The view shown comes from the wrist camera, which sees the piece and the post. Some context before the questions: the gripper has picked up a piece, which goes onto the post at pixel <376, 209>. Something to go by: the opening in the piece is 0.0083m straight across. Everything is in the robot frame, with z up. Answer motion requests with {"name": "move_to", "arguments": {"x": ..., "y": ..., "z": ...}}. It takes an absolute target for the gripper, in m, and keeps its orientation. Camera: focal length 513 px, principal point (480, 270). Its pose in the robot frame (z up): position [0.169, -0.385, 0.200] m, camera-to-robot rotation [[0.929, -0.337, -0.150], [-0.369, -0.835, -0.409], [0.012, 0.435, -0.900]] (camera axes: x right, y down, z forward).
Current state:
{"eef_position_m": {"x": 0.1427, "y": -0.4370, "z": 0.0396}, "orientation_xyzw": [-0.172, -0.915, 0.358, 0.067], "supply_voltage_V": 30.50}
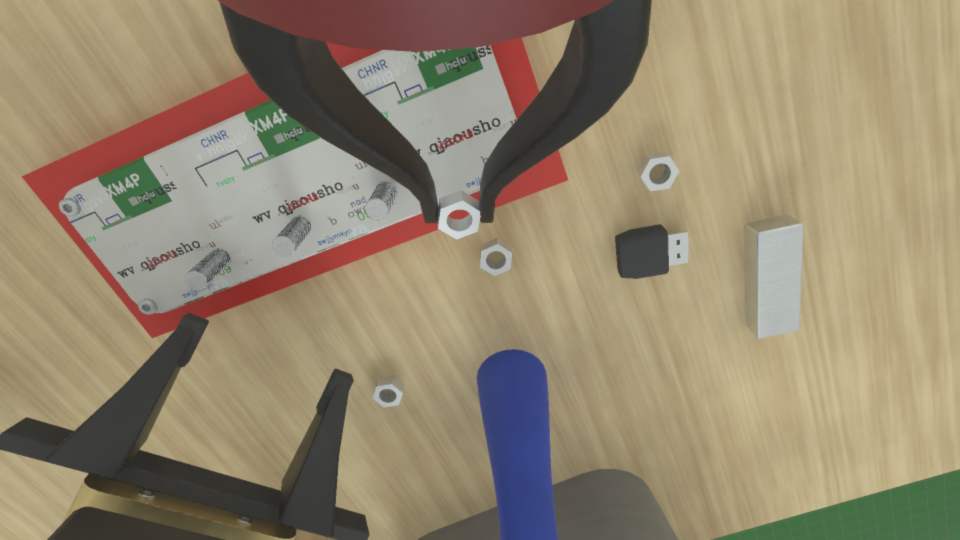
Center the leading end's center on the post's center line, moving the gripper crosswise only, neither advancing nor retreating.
{"name": "move_to", "arguments": {"x": 0.1175, "y": -0.4278, "z": 0.0396}}
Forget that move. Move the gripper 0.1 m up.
{"name": "move_to", "arguments": {"x": 0.1427, "y": -0.4370, "z": 0.1396}}
